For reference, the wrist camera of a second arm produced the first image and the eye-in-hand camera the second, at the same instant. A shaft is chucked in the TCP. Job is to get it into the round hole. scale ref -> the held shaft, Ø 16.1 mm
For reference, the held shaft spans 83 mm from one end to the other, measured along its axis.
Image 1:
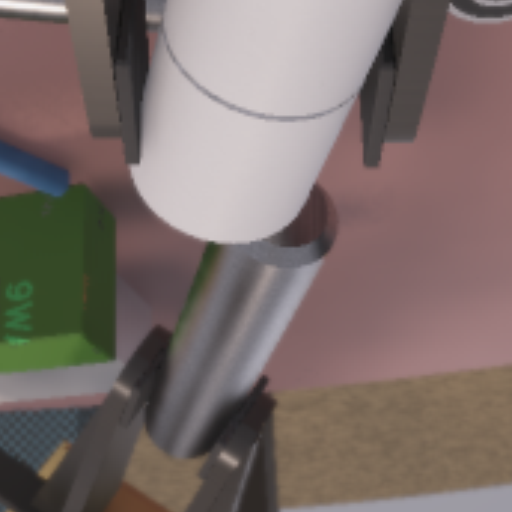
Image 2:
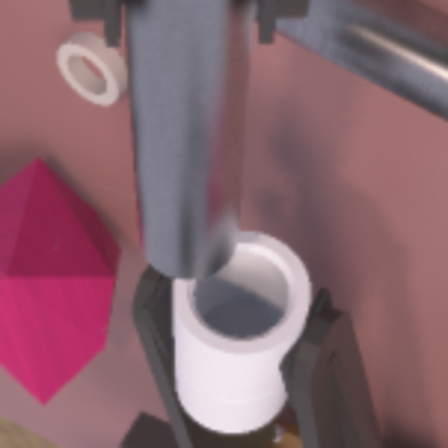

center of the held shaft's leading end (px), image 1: (284, 207)
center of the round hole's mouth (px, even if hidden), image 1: (220, 163)
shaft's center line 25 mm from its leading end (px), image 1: (245, 292)
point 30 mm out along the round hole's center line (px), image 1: (177, 280)
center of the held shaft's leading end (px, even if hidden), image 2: (188, 242)
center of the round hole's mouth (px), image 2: (241, 290)
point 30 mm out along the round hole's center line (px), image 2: (250, 206)
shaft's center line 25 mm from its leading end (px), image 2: (188, 160)
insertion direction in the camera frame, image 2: [0.00, 0.67, 0.74]
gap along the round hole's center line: 8.1 mm
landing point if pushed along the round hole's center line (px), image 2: (188, 263)
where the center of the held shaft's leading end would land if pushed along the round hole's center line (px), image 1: (300, 173)

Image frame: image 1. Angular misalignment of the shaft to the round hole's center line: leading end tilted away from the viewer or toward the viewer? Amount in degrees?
2 degrees toward

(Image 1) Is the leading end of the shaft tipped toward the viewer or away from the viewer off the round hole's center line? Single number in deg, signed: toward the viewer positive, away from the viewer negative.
2

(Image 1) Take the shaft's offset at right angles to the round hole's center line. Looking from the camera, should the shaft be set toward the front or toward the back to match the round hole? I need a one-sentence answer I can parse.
It should be set toward the front.
